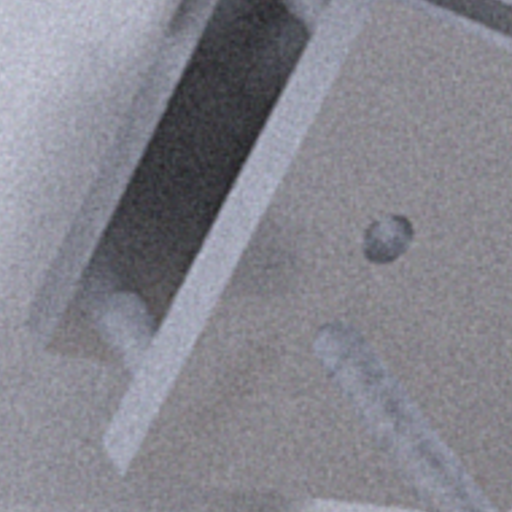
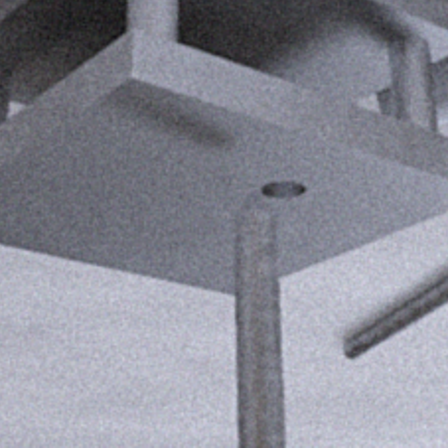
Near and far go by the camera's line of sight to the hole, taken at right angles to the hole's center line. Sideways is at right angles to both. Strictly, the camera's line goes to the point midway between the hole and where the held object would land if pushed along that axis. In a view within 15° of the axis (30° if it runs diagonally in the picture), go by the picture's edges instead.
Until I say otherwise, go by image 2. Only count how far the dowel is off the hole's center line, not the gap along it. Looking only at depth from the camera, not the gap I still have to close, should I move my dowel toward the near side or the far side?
Toward the far side.
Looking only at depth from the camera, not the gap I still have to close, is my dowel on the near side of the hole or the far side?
It's on the near side.
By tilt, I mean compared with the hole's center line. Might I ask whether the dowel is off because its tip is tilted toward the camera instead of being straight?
No
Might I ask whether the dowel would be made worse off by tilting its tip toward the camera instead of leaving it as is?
No
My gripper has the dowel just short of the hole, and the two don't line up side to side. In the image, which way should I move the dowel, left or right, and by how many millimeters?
Right, 3.0 mm
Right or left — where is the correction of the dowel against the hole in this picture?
Right
